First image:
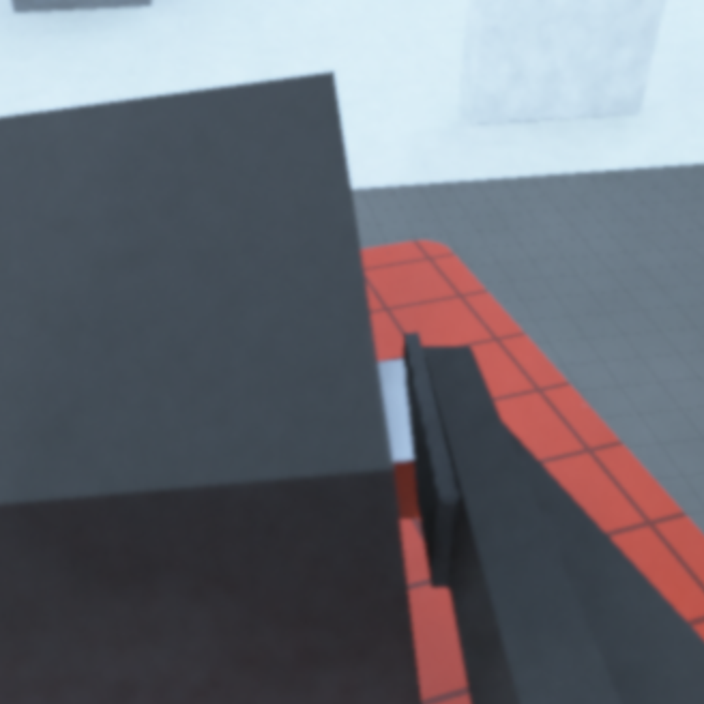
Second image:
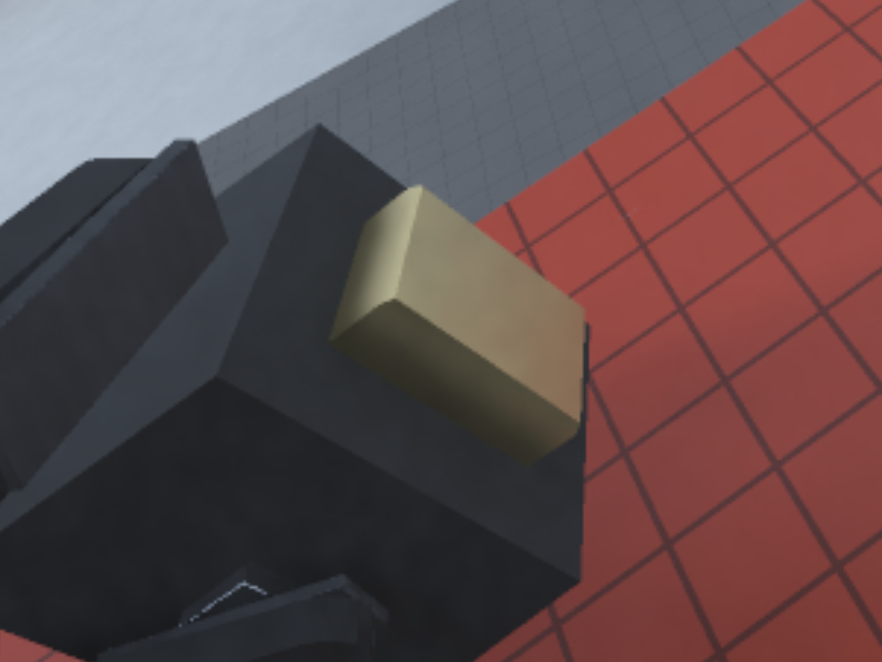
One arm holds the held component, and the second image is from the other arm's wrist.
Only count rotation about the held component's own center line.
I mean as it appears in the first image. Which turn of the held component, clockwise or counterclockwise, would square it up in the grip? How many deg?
clockwise, 7°
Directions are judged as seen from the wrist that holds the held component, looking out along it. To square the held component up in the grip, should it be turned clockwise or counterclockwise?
clockwise
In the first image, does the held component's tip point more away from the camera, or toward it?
away
